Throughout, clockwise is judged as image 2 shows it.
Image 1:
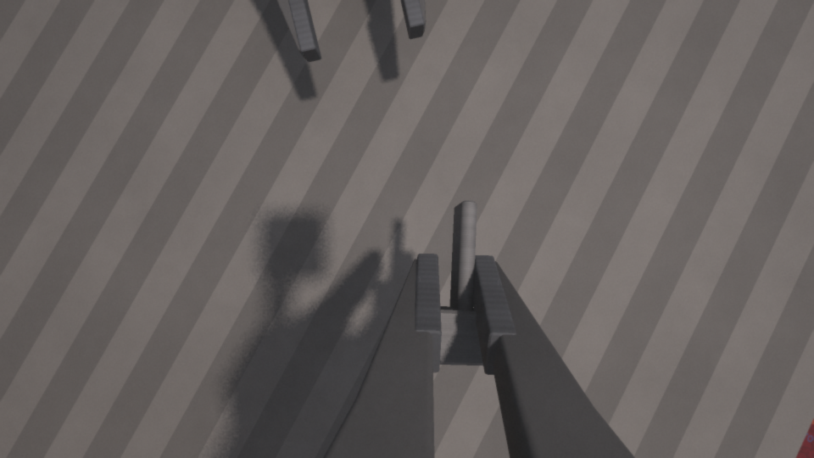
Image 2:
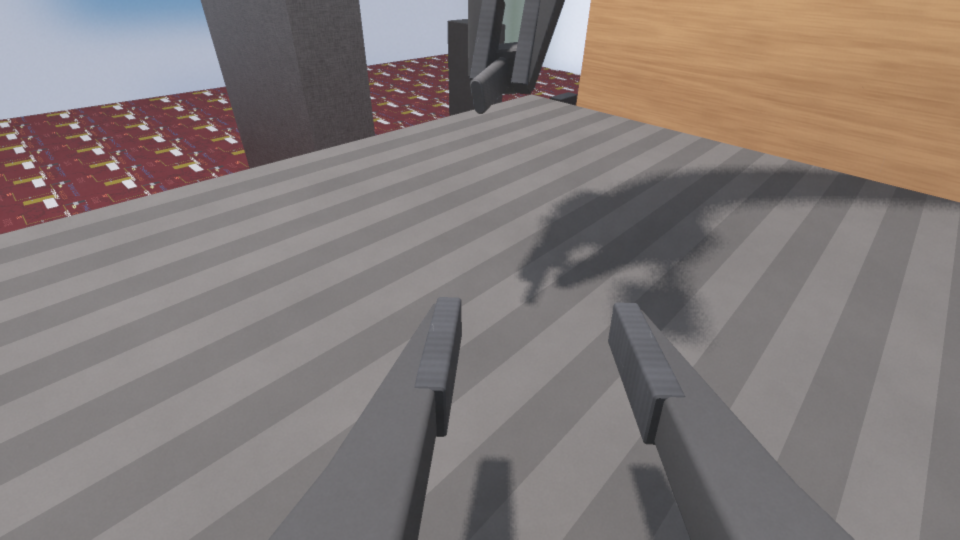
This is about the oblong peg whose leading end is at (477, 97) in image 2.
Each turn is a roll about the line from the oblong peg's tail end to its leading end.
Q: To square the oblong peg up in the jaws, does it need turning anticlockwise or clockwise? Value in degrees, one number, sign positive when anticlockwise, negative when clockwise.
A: -10
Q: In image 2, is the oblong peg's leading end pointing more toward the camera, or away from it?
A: Toward
